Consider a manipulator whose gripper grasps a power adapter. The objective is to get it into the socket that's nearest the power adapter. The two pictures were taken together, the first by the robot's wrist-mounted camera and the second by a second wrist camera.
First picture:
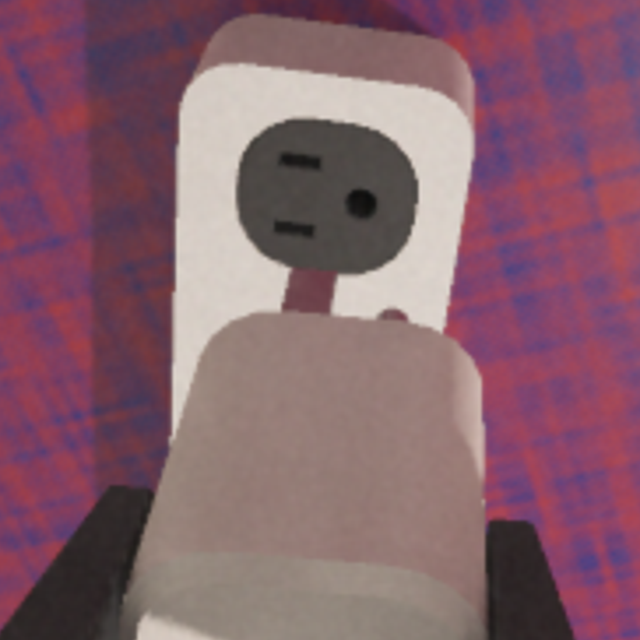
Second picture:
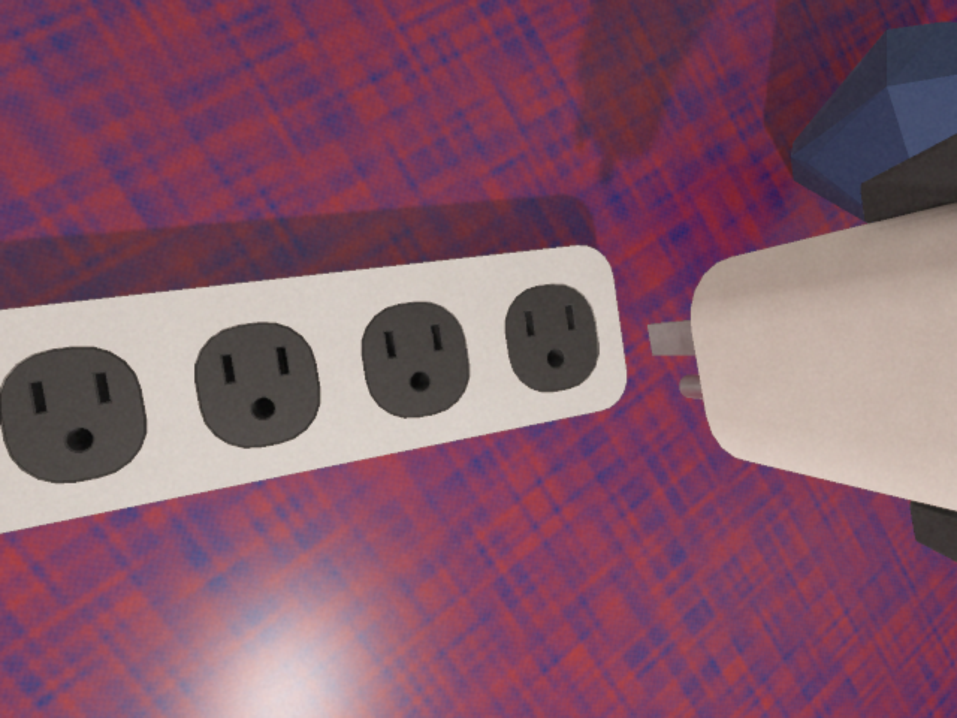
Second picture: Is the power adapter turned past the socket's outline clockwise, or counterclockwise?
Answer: counterclockwise
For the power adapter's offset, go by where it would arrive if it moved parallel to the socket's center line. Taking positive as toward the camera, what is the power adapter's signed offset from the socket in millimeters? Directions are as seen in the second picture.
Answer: -7.5 mm
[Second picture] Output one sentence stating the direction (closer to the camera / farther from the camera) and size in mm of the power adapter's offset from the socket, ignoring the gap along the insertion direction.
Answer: The power adapter is 7.5 mm farther from the camera.
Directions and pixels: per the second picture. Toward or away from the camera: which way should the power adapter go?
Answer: Toward the camera
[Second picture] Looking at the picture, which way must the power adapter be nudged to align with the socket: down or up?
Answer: Up
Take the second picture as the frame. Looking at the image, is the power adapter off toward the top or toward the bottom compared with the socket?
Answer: It's off toward the bottom of the image.
